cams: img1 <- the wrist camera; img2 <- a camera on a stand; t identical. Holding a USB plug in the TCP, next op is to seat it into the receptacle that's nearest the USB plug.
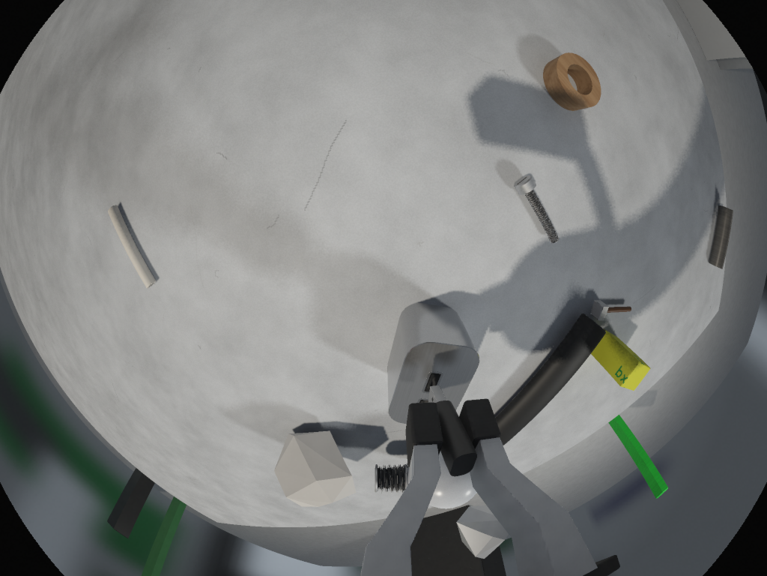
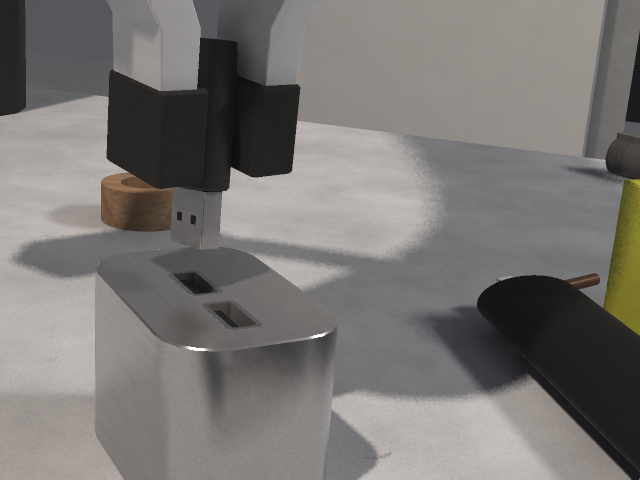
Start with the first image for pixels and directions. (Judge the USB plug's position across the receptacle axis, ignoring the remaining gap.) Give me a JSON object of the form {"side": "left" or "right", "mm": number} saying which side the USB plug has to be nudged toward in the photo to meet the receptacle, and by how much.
{"side": "right", "mm": 1}
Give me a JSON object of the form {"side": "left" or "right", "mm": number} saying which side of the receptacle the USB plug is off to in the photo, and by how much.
{"side": "left", "mm": 1}
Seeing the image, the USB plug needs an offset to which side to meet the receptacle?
The right
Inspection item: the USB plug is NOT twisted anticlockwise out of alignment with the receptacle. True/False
False
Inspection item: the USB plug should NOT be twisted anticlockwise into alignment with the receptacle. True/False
True
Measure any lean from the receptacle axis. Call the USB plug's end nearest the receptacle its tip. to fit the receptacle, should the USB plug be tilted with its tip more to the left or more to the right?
right
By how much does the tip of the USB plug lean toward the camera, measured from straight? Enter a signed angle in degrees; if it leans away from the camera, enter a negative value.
-5°
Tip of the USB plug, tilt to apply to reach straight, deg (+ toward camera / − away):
5°
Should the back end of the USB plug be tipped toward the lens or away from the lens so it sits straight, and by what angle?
Away from the lens, 5°
